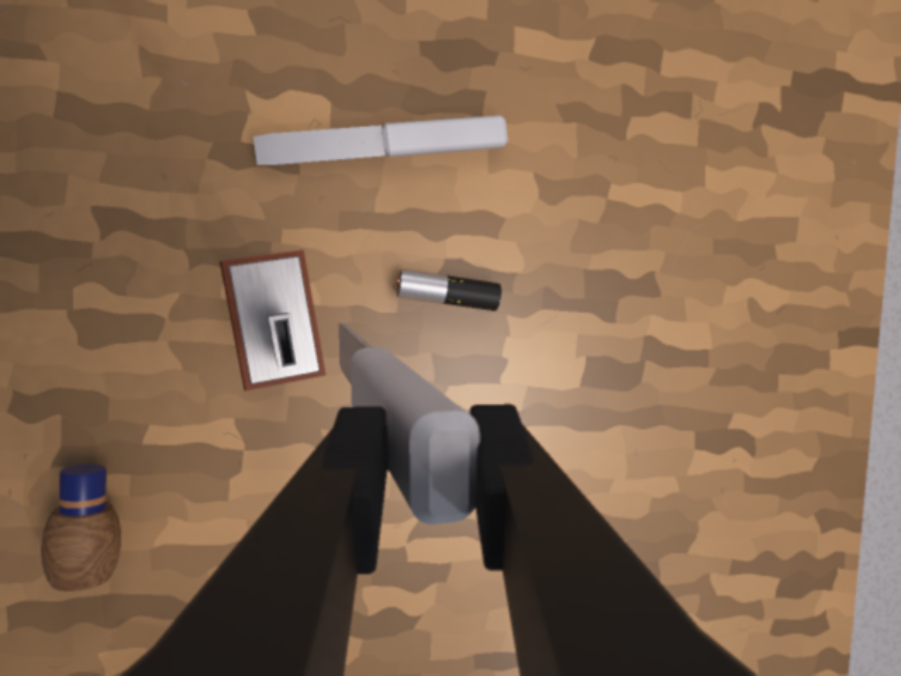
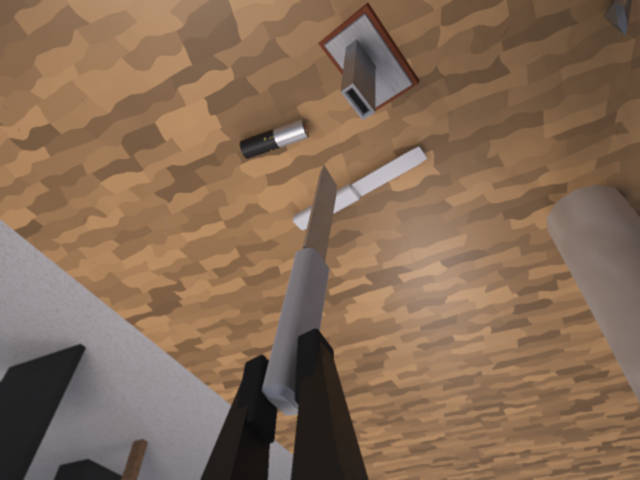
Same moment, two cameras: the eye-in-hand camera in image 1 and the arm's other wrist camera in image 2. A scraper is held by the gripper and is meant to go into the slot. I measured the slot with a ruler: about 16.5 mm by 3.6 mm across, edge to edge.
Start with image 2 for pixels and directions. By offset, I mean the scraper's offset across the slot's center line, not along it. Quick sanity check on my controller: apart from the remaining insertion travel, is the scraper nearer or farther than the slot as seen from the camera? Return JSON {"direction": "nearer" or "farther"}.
{"direction": "farther"}
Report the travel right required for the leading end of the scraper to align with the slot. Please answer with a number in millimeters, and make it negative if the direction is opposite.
10.8
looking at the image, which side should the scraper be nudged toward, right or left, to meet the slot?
right
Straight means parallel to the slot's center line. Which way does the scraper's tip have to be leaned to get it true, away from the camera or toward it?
Toward
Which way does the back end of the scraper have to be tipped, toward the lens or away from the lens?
Away from the lens
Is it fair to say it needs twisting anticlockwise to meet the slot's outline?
Yes
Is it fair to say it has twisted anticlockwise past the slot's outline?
No
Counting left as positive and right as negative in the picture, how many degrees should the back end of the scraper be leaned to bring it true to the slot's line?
-2°
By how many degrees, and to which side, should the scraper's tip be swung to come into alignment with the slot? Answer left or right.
2 degrees, left
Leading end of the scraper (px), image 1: (340, 343)
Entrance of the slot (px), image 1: (285, 342)
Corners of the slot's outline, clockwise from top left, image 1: (276, 322), (286, 320), (293, 363), (284, 364)
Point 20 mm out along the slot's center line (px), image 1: (287, 345)
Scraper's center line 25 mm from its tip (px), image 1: (350, 355)
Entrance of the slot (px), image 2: (358, 102)
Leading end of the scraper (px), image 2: (330, 175)
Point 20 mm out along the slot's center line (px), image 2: (356, 121)
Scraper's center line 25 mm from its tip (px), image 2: (323, 205)
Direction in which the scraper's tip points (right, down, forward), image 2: [0.13, -0.66, 0.74]
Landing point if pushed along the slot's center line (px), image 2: (337, 116)
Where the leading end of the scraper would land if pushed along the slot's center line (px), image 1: (323, 335)
